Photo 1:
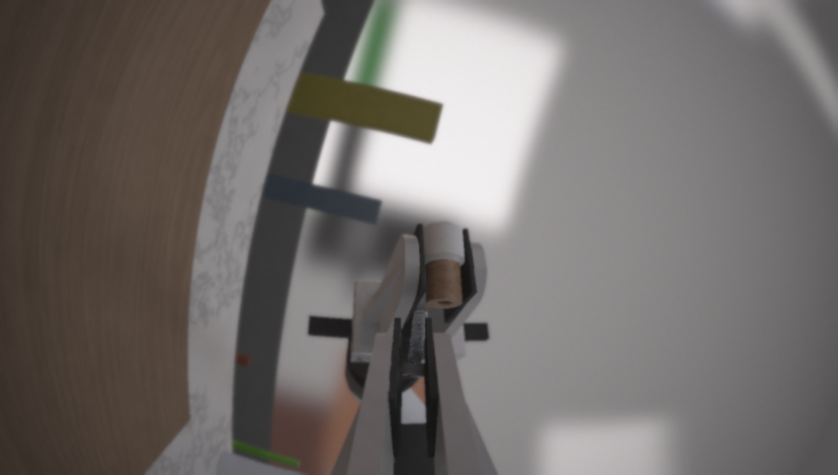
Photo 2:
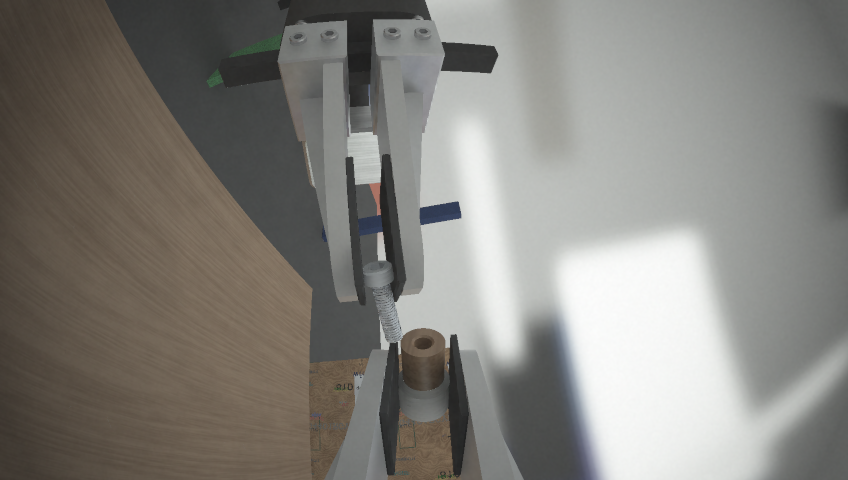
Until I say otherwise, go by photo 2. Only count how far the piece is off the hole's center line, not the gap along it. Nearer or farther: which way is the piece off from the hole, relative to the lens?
Nearer
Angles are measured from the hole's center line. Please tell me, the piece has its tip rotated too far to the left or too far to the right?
Too far to the right.
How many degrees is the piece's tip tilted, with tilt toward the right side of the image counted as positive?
8.2°
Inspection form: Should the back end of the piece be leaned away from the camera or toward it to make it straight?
The back end should be leaned 2.0° toward the camera.
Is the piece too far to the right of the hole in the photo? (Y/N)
N
